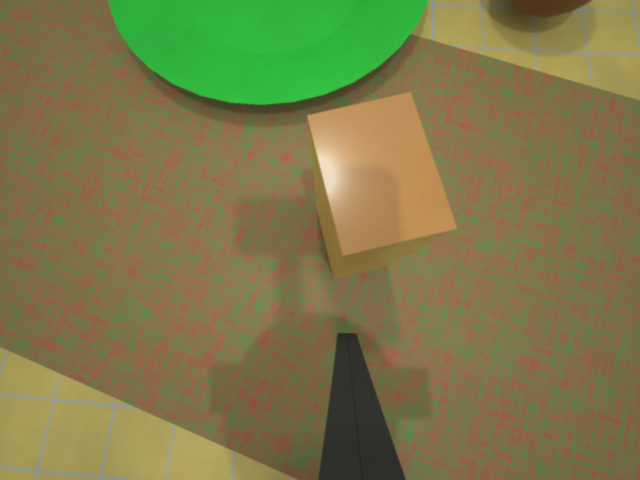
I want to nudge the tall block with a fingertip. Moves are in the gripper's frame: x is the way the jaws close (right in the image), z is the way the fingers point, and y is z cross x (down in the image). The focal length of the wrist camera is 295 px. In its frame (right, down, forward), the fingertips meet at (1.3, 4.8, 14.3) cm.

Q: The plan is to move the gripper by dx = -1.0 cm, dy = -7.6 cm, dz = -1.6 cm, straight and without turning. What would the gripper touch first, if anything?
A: The tall block

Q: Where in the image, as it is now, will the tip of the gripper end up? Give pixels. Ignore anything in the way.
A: (327, 184)

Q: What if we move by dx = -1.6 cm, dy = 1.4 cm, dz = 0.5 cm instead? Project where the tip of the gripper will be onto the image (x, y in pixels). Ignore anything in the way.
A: (314, 355)

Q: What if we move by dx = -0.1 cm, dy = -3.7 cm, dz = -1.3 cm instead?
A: (348, 282)
